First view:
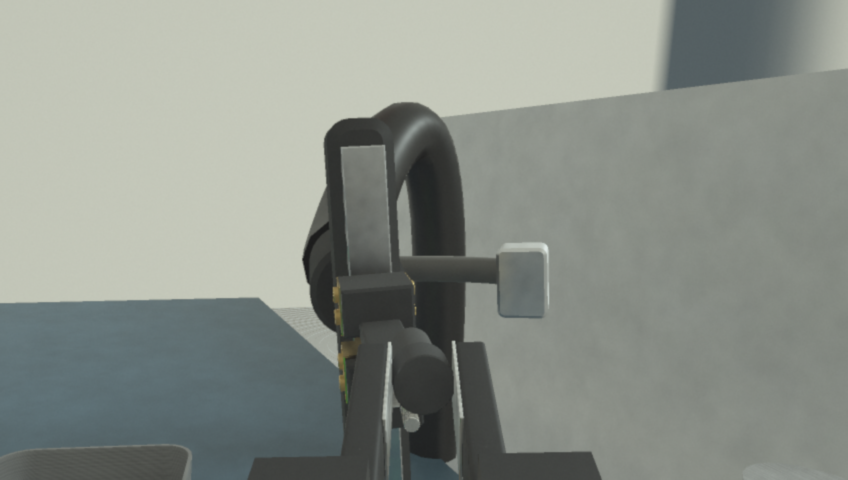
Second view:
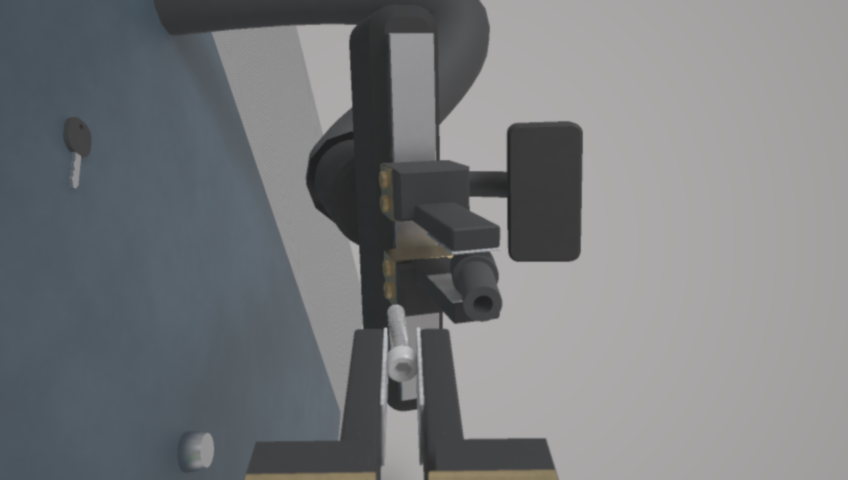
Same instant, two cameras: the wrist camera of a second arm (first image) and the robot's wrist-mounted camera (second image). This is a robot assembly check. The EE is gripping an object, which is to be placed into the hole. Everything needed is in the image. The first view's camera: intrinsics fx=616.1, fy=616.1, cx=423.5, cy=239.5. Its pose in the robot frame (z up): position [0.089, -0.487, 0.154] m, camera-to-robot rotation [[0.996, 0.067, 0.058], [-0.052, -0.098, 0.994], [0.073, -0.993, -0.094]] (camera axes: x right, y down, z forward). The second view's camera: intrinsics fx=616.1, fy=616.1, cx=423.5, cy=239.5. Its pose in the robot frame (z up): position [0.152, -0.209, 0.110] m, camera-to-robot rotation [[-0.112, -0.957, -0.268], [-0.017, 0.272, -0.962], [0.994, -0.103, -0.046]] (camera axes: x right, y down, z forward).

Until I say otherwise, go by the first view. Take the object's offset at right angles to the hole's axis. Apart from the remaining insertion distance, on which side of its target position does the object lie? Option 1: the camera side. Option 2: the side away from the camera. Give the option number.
2

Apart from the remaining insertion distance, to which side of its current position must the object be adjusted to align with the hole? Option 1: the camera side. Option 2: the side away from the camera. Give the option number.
1

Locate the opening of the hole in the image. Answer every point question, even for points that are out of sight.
[410, 346]

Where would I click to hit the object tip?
[412, 425]

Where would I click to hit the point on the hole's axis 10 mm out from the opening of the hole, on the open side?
[406, 334]

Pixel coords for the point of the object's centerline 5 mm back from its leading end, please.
[409, 415]

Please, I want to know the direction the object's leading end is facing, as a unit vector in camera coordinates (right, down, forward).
[0.14, 0.21, -0.97]

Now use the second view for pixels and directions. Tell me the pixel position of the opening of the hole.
[483, 304]

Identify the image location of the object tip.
[395, 311]

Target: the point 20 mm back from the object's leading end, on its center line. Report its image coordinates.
[401, 357]

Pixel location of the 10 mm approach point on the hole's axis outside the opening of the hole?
[488, 324]

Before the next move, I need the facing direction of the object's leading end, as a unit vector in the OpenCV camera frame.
[-0.10, -0.35, 0.93]

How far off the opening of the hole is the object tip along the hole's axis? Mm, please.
2.9 mm

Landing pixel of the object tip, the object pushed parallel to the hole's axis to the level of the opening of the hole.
[396, 306]

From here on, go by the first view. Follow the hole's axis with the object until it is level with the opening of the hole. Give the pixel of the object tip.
[413, 430]
